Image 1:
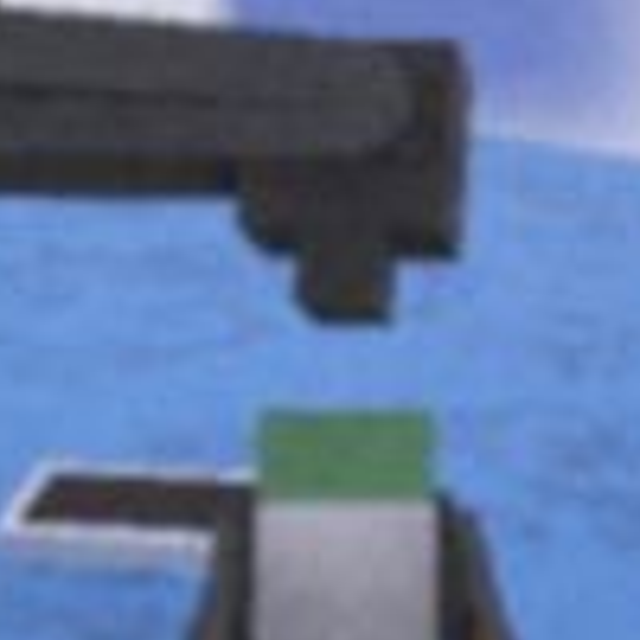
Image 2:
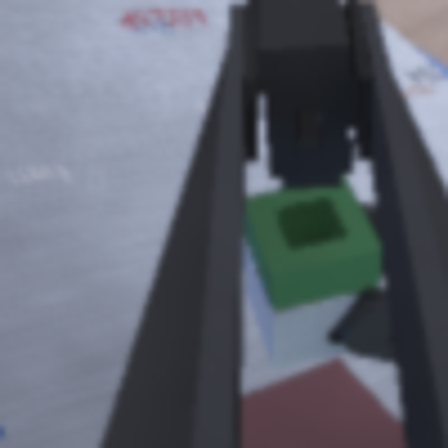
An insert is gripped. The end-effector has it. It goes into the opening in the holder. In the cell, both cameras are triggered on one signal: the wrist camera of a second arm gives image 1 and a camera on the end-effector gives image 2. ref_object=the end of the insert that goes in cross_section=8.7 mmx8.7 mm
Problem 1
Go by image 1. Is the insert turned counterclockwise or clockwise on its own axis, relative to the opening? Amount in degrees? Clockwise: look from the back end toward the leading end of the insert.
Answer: clockwise, 15 degrees
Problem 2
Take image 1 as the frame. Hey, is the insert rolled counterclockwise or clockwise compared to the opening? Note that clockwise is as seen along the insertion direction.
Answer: clockwise
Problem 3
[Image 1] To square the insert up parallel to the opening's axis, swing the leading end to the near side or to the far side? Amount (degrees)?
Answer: far side, 2 degrees
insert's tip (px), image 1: (342, 316)
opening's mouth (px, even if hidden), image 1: (343, 423)
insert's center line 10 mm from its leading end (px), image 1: (351, 222)
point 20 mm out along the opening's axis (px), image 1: (342, 229)
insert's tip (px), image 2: (310, 170)
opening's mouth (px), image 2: (310, 222)
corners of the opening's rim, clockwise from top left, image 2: (272, 208), (329, 196), (348, 236), (289, 250)
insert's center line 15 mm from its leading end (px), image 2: (305, 85)
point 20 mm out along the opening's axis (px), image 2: (310, 123)
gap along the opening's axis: 0.0109 m
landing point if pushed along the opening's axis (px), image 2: (310, 222)
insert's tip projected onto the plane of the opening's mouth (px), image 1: (342, 423)
